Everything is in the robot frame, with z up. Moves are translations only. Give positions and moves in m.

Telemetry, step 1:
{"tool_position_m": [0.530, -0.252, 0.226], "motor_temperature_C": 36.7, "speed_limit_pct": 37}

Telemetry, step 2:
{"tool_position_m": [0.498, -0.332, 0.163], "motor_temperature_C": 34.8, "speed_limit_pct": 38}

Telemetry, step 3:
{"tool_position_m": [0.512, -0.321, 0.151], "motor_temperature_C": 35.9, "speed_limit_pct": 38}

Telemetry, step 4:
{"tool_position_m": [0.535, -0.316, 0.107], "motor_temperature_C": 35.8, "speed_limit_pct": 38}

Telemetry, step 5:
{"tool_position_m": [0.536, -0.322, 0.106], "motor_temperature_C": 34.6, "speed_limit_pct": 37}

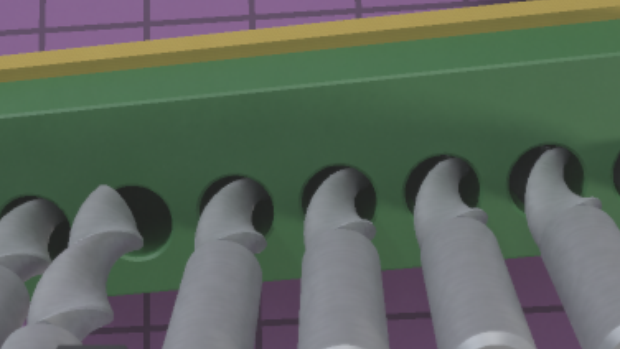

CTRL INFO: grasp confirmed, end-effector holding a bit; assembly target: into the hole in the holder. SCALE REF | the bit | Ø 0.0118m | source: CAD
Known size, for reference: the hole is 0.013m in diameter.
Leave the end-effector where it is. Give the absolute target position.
[0.536, -0.322, 0.106]

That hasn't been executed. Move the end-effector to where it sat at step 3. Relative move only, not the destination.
[-0.024, 0.001, 0.045]
